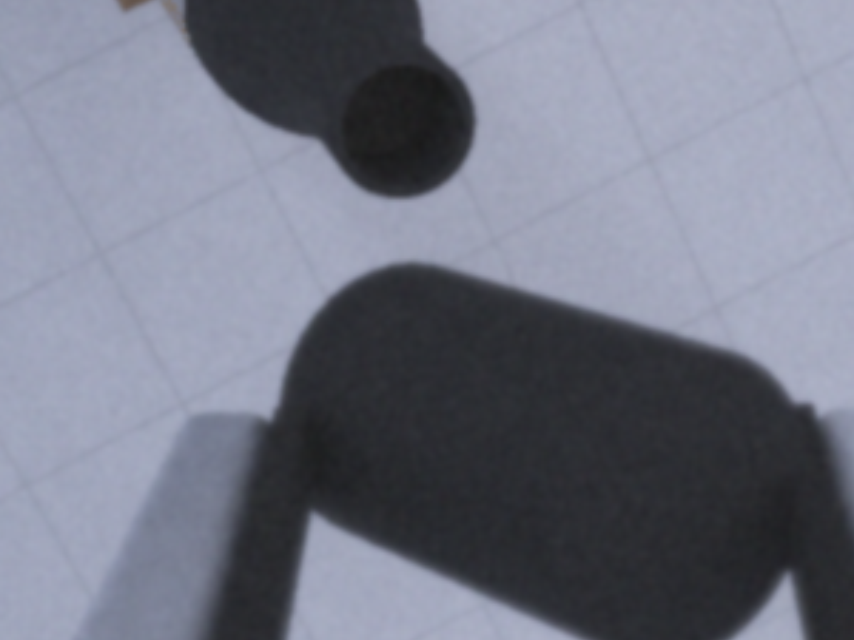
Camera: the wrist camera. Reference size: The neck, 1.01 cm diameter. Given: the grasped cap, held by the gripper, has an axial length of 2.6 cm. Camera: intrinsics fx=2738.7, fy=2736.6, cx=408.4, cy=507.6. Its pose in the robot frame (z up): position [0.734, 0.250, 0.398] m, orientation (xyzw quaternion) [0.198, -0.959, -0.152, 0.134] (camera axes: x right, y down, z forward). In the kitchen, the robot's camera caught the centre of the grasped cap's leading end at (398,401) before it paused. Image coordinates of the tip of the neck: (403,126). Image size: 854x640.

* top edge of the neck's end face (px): (403,51)
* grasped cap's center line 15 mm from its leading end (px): (552,458)
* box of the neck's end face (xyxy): [328, 51, 476, 200]
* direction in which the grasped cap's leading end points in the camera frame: [-0.54, -0.23, 0.81]
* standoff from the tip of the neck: 32.1 mm
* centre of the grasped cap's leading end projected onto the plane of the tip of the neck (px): (305,253)
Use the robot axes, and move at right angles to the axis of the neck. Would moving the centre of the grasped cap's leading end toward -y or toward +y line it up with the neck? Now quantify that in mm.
10.4 mm -y
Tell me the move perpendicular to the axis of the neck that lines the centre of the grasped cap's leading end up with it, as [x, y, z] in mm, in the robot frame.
[-2.4, -10.4, 0.0]
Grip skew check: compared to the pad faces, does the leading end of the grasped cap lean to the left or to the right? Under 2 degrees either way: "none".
left
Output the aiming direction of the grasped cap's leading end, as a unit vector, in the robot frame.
[0.30, 0.22, -0.93]
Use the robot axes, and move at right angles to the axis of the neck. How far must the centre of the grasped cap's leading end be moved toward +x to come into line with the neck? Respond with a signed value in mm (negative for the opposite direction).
-2.4
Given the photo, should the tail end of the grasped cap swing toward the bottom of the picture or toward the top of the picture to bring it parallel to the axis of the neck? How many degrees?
4.0 degrees down
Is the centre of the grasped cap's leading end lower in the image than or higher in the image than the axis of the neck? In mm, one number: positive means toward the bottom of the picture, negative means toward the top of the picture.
8.3
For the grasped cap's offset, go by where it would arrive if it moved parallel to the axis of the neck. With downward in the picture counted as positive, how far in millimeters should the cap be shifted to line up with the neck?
-8.3 mm
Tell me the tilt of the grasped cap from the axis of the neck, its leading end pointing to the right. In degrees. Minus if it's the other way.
-21.2
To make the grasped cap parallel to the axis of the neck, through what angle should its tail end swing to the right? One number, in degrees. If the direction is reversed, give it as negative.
-21.2
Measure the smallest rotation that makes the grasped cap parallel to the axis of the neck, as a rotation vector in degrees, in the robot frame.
[-13, 17, 0]
